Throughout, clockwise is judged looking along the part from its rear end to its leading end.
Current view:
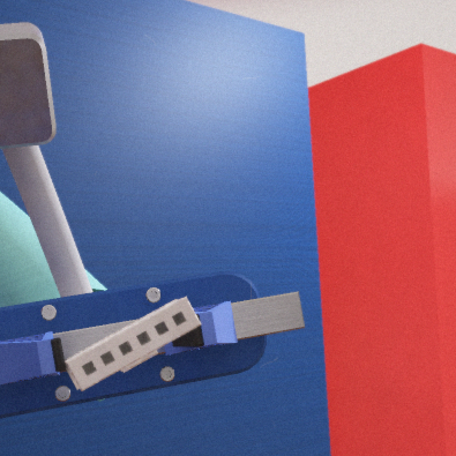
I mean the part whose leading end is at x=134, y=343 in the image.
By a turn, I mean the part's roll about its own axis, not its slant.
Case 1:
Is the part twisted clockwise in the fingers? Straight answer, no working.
Yes
